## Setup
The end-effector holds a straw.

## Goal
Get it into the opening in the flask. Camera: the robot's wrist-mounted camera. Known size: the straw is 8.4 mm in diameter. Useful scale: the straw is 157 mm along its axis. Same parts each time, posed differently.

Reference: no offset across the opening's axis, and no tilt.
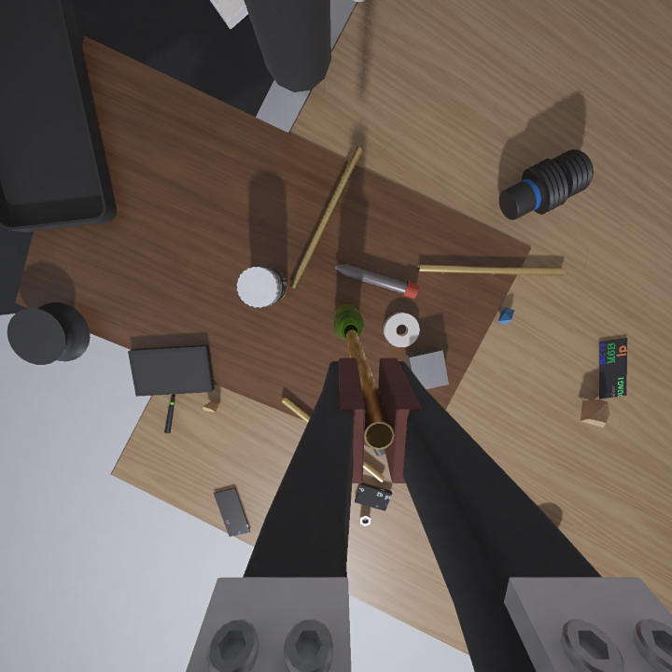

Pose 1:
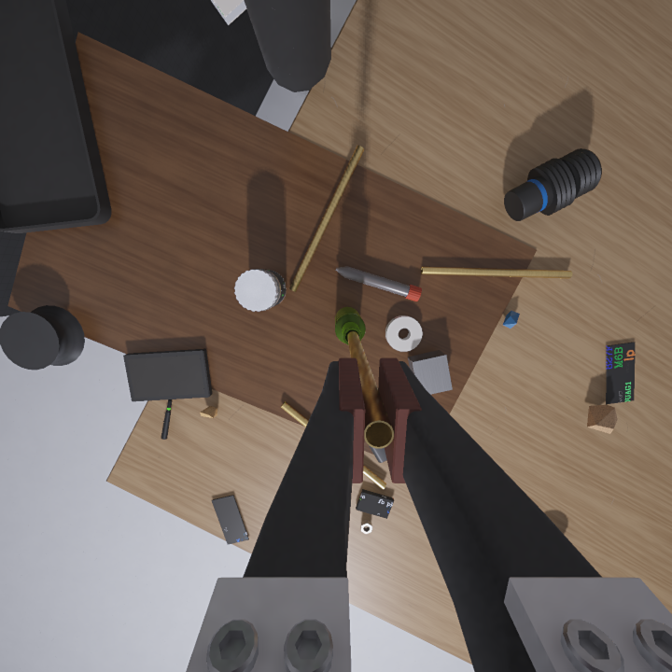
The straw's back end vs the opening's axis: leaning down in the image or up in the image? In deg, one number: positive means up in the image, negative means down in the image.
1

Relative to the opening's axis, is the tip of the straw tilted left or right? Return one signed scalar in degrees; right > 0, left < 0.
0

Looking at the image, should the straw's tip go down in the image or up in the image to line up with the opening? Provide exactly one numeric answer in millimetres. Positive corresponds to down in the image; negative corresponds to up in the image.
1.4

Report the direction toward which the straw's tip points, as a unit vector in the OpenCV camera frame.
[0.01, -0.17, 0.99]

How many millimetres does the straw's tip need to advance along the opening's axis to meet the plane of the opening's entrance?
Hard to tell from nearly end-on: probably 1 to 28 mm. A look from the side would help.

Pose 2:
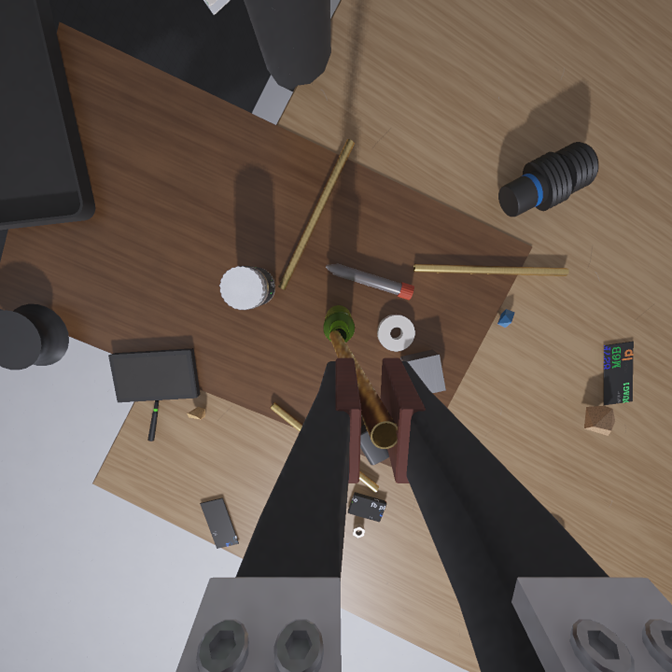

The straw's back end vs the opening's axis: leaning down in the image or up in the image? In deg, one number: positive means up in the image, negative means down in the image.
0

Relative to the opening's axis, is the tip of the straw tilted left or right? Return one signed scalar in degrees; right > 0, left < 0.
-5

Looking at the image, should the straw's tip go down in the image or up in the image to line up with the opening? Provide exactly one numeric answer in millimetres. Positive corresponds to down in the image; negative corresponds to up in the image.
-0.1

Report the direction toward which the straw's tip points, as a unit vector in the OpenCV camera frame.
[-0.09, -0.18, 0.98]

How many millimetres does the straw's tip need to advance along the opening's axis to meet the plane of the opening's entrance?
Hard to tell from nearly end-on: probably 0 to 19 mm. A look from the side would help.

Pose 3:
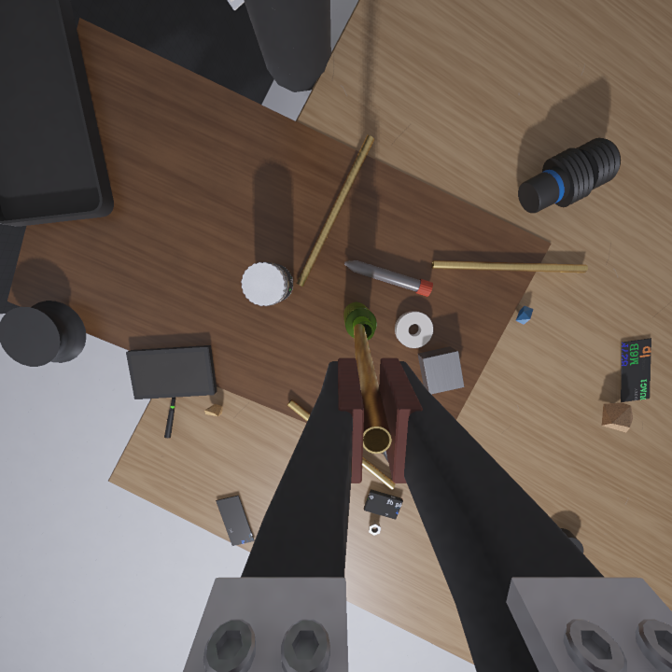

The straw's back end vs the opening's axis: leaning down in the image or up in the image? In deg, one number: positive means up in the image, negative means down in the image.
-2

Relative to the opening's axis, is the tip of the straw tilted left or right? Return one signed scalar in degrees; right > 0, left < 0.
2

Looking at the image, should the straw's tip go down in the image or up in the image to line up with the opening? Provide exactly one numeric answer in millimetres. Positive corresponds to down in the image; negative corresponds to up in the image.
1.6

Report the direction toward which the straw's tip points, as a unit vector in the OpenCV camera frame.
[0.04, -0.22, 0.98]

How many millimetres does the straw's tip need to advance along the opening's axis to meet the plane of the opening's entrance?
Hard to tell from nearly end-on: probably 0 to 19 mm. A look from the side would help.

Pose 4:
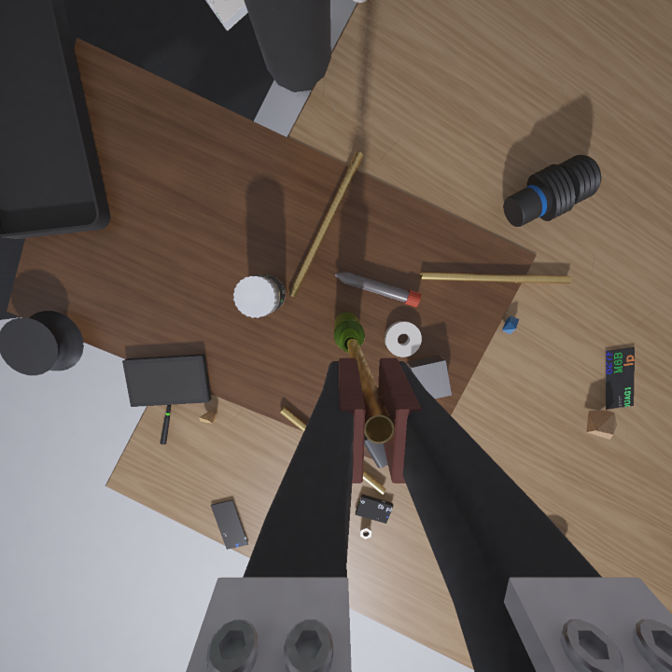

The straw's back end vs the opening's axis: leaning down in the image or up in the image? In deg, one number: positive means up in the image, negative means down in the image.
3

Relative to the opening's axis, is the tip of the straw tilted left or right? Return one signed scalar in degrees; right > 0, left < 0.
0

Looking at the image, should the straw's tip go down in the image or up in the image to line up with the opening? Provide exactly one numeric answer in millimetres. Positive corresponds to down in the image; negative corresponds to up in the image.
1.7

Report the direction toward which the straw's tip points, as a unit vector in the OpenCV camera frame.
[0.00, -0.13, 0.99]

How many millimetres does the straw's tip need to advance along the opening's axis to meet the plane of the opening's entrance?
Hard to tell from nearly end-on: probably 0 to 26 mm. A look from the side would help.

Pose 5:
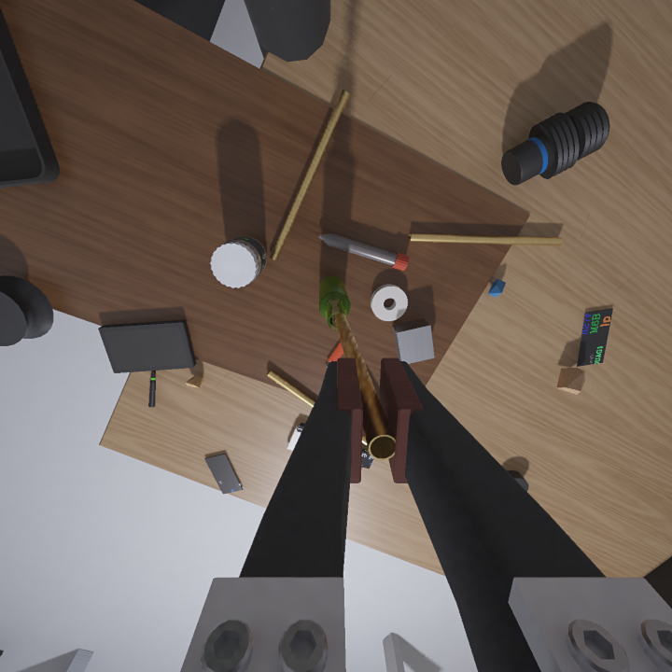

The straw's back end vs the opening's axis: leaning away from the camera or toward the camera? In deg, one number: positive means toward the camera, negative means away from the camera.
5

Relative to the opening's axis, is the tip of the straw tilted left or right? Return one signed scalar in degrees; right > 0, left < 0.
-2

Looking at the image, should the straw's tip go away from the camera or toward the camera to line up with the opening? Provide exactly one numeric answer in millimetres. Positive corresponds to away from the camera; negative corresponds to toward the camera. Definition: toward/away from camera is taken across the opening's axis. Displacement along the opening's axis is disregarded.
3.6

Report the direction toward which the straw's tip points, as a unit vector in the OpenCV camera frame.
[-0.06, -0.28, 0.96]

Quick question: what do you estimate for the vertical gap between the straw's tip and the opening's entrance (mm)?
5.6

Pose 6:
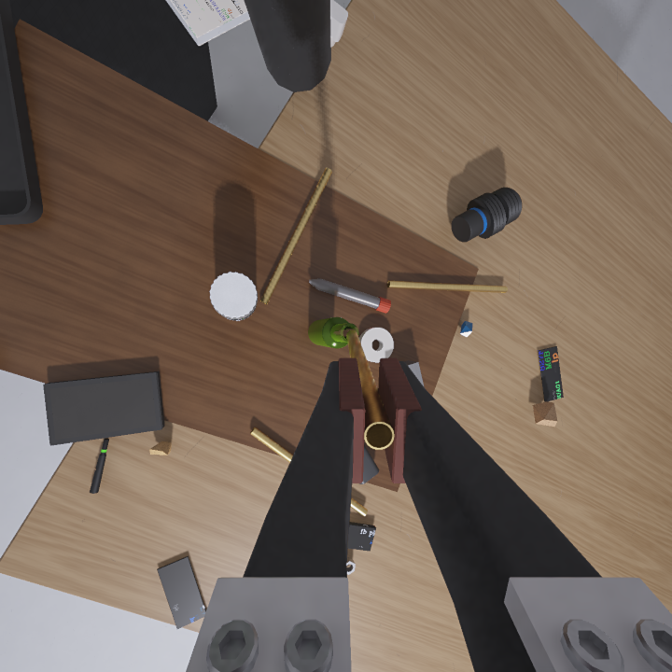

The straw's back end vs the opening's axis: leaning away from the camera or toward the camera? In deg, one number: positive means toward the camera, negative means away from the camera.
15

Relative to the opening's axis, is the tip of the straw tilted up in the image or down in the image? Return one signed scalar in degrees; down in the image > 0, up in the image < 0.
-10

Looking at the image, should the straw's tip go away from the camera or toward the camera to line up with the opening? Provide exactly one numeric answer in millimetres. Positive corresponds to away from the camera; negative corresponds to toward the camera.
-0.8

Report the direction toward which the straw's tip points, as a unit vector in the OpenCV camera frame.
[0.00, -0.18, 0.98]

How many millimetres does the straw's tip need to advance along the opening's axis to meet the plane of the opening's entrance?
Hard to tell at this size: probably 0 to 21 mm. A closer look would settle it.

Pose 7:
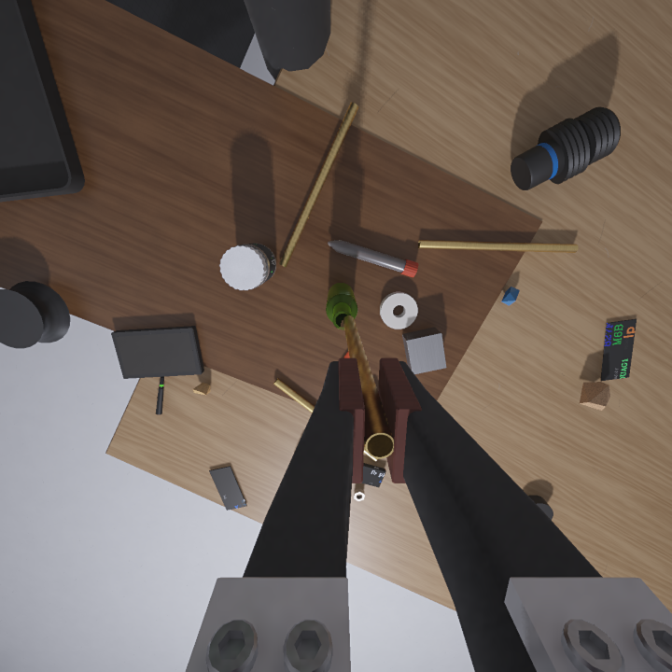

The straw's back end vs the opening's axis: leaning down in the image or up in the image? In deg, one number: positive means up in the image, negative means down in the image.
2

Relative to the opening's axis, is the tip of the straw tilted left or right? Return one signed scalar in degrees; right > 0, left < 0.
-1

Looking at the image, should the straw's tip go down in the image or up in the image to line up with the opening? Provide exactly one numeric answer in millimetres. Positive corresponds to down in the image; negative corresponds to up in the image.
-0.1

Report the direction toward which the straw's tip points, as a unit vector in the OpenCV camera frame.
[-0.02, -0.27, 0.96]

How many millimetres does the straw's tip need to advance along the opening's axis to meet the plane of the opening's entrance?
Hard to tell from nearly end-on: probably 0 to 19 mm. A look from the side would help.
